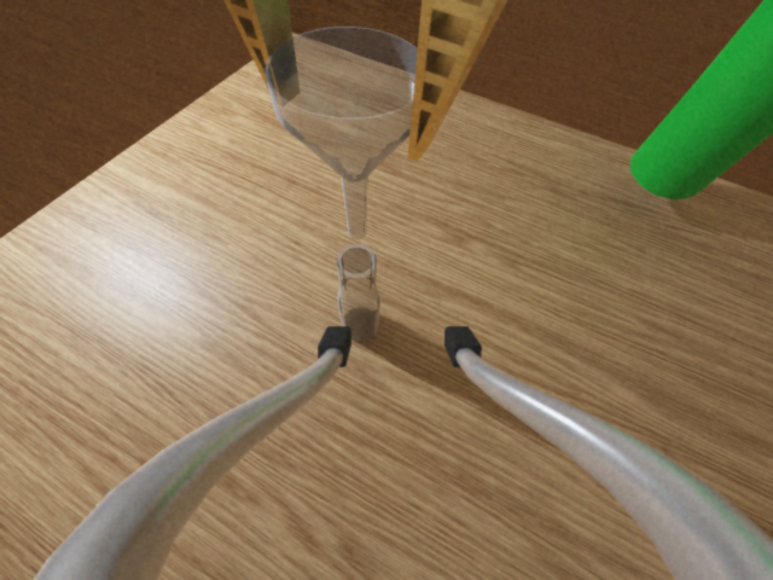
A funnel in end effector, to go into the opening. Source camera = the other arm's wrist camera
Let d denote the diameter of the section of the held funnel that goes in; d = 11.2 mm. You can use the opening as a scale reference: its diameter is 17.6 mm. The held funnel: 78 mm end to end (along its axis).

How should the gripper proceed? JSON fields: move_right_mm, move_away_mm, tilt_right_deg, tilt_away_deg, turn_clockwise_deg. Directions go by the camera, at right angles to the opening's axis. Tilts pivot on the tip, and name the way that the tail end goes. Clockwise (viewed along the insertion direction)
{"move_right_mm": -1.1, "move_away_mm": -1.8, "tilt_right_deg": 0, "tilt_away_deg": 0, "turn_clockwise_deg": 0}
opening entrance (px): (356, 260)
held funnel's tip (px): (357, 232)
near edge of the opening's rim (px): (357, 273)
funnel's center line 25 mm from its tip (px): (355, 196)
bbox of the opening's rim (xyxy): [340, 247, 372, 273]
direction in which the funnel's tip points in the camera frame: [-0.05, 0.48, 0.88]
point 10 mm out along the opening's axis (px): (356, 249)
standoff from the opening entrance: 22 mm
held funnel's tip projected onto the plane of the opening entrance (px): (358, 257)
